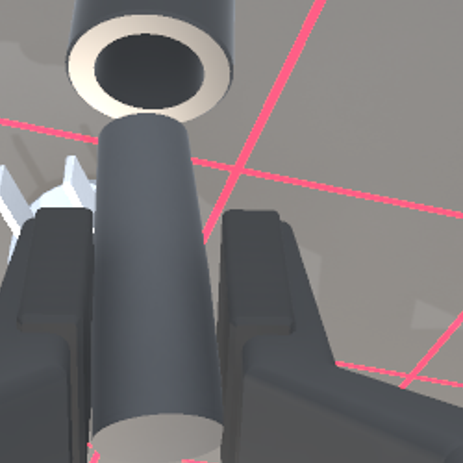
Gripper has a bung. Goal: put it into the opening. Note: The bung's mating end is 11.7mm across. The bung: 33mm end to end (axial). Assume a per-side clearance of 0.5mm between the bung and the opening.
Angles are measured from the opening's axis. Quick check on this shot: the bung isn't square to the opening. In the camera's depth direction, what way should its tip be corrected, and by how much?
Away from the camera, 5.2°
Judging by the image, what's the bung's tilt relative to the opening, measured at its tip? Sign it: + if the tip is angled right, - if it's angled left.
-6.8°
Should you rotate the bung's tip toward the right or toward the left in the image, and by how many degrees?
Toward the right, 6.8°
